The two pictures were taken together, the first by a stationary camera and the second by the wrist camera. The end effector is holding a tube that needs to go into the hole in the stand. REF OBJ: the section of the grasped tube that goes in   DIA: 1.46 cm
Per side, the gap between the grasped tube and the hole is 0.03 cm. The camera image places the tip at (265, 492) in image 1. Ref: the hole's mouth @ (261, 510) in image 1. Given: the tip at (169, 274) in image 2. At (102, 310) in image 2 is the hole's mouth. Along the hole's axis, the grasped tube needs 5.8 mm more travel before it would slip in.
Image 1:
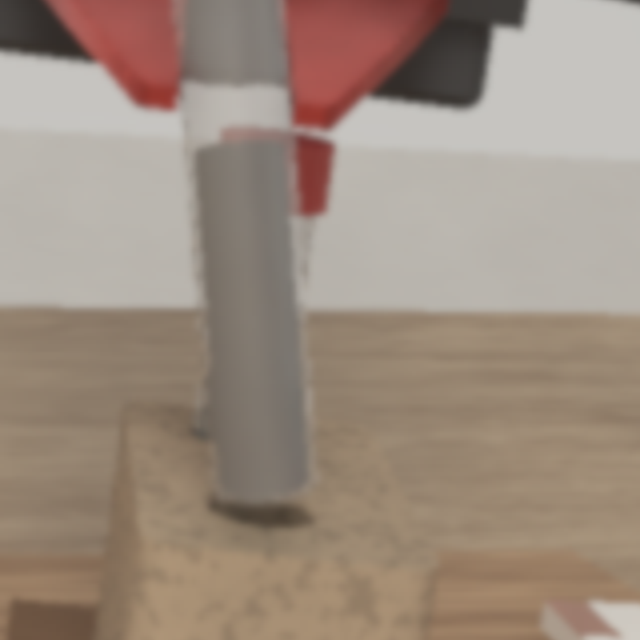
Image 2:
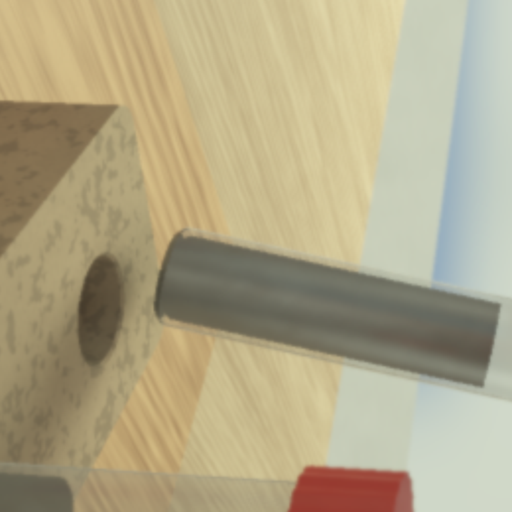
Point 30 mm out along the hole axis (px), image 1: (289, 304)
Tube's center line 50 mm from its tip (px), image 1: (238, 131)
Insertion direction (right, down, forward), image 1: [-0.13, 0.98, 0.14]
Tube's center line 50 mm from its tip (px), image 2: (506, 348)
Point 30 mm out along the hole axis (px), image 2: (316, 321)
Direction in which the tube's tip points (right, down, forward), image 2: [-0.98, -0.22, -0.01]
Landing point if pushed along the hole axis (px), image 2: (130, 272)
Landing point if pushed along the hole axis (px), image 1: (259, 532)

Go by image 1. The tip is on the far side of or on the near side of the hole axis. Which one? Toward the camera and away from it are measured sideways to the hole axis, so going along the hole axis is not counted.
Near side

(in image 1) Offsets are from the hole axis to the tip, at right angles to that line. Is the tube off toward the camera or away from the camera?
toward the camera

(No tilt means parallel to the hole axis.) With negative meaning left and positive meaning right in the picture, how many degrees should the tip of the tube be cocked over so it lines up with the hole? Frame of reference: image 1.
-12°

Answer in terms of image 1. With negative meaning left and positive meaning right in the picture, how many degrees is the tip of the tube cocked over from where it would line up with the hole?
12°

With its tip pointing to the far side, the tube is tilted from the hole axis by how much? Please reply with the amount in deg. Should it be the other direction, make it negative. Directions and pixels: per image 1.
1

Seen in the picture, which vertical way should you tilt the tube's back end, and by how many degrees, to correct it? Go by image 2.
Up, 9°

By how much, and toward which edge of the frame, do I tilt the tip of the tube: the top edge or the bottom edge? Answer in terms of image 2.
9° toward the bottom edge
